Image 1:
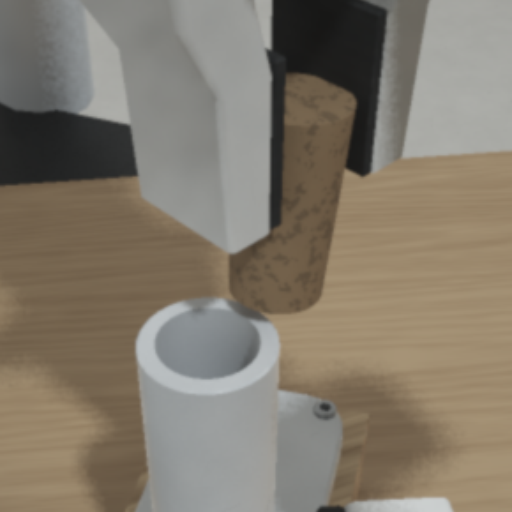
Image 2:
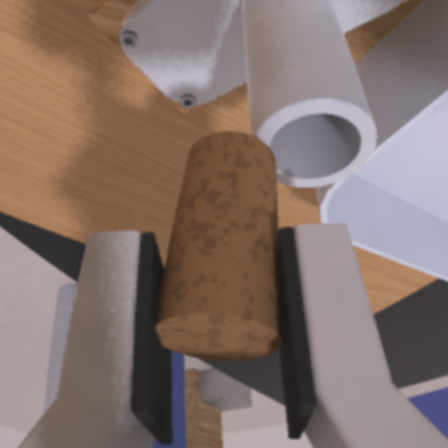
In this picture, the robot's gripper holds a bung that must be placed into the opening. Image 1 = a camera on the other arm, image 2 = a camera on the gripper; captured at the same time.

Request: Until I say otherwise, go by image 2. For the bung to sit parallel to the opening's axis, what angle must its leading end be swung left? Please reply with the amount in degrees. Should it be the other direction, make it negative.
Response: 6
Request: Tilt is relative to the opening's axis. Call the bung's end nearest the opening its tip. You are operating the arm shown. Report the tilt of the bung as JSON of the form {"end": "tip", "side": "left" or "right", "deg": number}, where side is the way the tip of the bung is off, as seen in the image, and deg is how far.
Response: {"end": "tip", "side": "right", "deg": 6}
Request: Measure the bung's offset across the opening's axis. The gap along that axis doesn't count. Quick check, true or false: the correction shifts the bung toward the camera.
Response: False
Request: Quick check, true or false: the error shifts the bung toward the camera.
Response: True
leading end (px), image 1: (275, 286)
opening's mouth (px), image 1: (207, 342)
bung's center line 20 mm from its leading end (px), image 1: (285, 189)
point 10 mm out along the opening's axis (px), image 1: (206, 298)
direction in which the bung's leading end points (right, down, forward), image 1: [-0.05, 0.76, 0.65]
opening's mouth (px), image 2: (315, 148)
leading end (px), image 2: (231, 162)
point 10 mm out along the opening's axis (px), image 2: (322, 186)
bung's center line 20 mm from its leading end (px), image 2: (224, 250)
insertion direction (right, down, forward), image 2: [-0.10, -0.74, 0.66]
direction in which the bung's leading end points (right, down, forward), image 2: [0.00, -0.75, 0.66]
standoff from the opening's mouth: 3 mm
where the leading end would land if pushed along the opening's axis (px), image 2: (231, 151)
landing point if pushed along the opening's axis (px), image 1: (274, 299)
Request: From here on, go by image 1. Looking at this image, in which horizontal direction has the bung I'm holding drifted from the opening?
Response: To the right.
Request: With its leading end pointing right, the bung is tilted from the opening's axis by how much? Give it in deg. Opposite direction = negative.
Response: -4
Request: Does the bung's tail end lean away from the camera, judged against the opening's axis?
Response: yes
